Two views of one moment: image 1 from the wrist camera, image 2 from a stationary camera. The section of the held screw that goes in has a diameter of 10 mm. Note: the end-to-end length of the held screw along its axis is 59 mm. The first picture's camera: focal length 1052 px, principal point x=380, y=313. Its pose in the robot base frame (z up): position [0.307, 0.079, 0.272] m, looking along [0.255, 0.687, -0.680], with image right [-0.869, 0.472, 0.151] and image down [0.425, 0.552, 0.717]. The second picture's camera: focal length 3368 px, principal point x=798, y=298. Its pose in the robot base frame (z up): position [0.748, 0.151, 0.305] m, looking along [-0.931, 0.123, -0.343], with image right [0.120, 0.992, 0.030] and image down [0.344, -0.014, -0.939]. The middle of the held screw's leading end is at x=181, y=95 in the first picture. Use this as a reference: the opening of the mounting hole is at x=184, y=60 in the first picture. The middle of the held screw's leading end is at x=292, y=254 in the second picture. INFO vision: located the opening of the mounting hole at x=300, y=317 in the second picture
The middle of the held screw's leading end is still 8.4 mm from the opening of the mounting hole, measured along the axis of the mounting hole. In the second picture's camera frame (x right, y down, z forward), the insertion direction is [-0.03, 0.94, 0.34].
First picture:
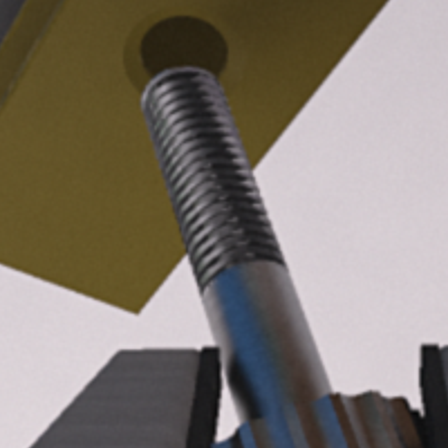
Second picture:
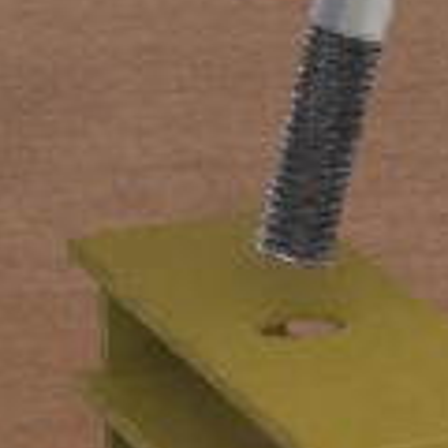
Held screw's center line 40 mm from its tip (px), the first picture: x=274, y=372
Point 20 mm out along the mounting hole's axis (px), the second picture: x=296, y=165
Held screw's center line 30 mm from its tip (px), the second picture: x=348, y=24
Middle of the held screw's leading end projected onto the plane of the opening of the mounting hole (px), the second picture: x=293, y=318
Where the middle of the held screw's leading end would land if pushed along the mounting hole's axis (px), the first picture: x=179, y=56
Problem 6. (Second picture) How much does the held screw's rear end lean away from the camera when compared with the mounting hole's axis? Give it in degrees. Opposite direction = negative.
4
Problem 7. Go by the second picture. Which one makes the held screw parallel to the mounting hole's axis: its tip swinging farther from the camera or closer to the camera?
Farther
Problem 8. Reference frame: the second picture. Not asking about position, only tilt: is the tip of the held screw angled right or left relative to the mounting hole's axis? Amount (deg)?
Left, 14 degrees
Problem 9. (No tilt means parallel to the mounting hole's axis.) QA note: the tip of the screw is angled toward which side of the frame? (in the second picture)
Left
